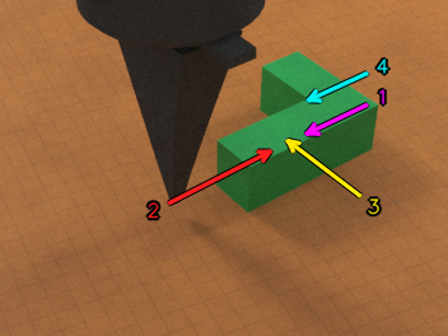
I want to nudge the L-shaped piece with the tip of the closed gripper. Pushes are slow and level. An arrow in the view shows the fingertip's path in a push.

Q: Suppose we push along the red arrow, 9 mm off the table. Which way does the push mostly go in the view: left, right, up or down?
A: right

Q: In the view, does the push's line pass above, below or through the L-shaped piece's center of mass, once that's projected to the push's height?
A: Through it

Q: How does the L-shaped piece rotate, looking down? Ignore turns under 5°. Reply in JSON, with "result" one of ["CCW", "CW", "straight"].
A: {"result": "straight"}
